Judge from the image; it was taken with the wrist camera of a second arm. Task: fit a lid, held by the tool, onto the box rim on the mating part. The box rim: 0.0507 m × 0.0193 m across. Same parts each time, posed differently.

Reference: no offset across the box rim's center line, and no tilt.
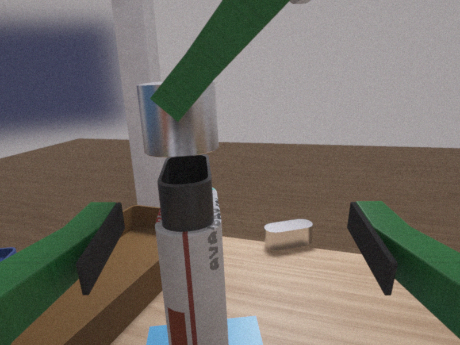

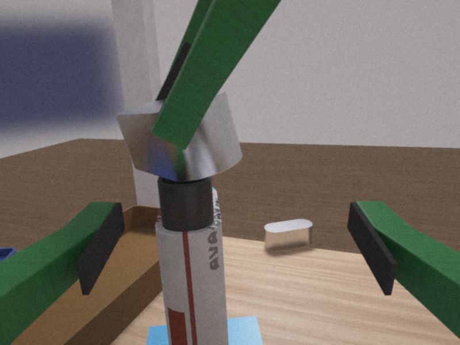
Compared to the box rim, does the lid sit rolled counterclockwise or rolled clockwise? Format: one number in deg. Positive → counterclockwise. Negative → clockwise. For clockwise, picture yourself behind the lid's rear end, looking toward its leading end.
30

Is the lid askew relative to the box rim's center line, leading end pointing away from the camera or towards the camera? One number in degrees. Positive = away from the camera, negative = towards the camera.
1

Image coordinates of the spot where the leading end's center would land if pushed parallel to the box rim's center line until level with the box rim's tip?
(184, 173)

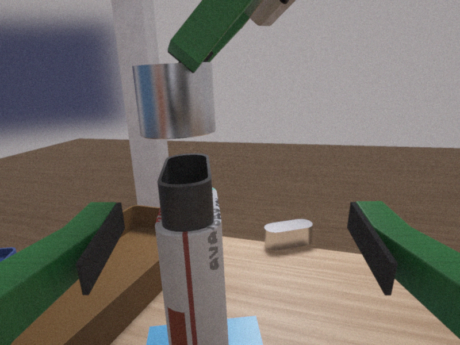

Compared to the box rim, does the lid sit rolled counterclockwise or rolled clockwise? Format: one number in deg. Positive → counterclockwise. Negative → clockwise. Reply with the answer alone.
0

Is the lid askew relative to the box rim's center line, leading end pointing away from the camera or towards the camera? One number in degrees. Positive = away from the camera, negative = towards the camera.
0

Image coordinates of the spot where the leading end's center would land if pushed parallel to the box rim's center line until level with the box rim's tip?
(184, 167)

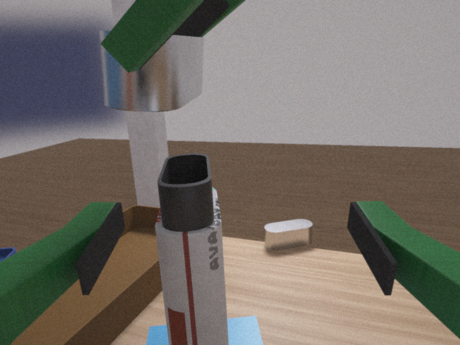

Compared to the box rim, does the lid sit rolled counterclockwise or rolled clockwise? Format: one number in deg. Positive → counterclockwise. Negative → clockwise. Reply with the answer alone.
-12

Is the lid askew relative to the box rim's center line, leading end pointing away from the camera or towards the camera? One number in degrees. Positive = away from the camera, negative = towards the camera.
6

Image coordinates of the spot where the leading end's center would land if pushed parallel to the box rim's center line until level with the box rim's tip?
(166, 168)

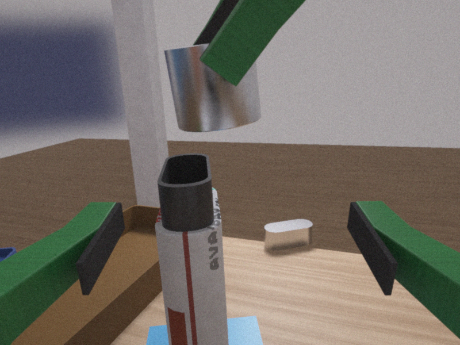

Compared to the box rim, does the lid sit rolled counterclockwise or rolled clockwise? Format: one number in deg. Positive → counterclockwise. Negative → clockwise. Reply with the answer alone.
-2

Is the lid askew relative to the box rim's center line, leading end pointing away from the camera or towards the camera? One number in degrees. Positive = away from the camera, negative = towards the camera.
4

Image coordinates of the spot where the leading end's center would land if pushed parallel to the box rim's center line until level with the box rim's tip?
(221, 173)

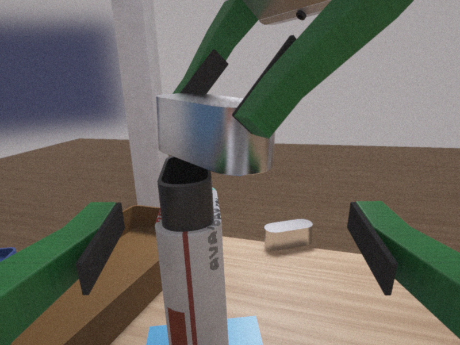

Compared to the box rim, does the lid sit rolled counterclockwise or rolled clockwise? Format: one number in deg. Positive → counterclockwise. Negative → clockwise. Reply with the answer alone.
35

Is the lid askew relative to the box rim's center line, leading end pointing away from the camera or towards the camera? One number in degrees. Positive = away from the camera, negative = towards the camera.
2

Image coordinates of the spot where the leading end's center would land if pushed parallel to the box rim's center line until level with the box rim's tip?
(211, 165)

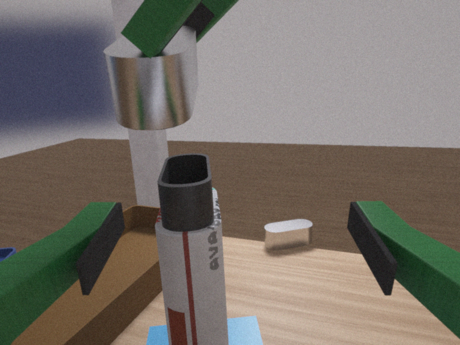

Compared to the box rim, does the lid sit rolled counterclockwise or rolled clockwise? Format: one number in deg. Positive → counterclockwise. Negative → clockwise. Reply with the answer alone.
-5

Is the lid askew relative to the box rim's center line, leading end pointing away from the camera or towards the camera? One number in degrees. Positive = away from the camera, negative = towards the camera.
16

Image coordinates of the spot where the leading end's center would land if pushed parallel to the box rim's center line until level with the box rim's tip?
(169, 167)

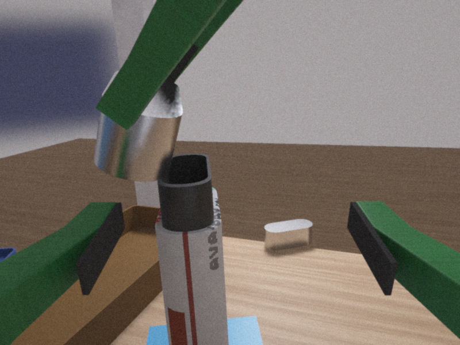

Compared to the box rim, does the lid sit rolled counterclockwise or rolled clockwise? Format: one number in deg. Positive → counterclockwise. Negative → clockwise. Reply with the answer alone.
6

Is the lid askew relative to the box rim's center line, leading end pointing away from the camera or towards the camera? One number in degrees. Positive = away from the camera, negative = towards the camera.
13

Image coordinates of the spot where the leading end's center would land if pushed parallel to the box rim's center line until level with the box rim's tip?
(139, 170)
